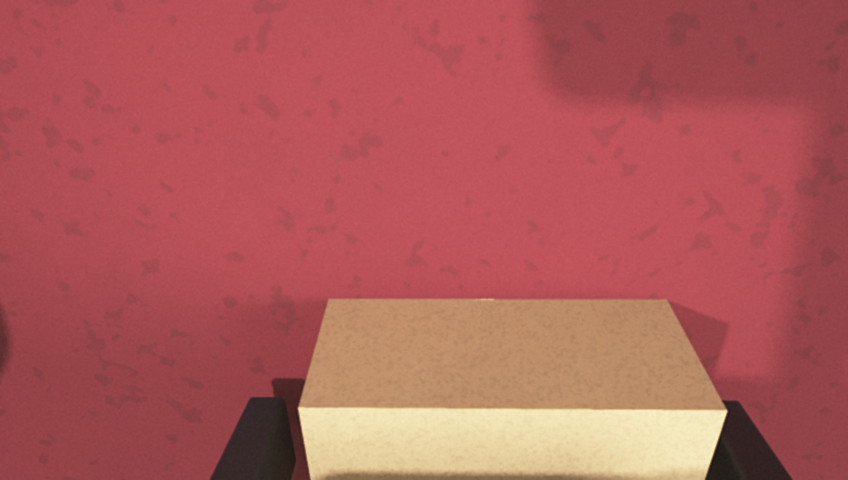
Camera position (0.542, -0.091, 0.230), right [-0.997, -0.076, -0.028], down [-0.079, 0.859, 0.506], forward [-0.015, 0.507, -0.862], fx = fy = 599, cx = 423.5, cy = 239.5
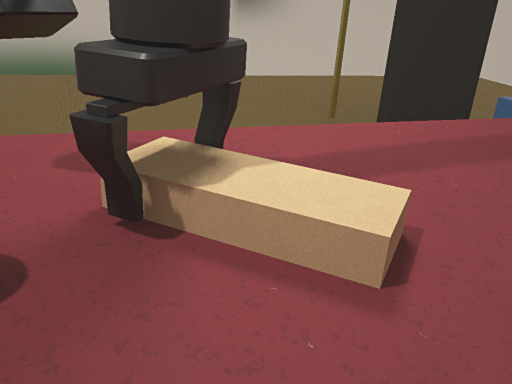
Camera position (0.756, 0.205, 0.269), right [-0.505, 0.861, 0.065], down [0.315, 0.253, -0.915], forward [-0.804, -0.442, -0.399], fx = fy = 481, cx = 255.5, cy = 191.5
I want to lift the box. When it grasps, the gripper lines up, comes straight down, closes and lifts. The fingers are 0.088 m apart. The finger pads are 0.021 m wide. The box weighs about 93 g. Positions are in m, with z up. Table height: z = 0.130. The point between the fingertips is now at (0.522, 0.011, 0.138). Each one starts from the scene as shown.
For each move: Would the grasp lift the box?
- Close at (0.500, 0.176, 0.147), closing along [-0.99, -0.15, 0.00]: No.
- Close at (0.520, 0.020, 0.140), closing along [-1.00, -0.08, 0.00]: Yes.
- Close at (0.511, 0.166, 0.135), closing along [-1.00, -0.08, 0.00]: Yes.
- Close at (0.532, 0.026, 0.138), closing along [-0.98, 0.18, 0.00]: No.
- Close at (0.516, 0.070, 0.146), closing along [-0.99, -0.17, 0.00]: Yes.
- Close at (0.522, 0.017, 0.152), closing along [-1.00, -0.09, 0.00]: Yes.
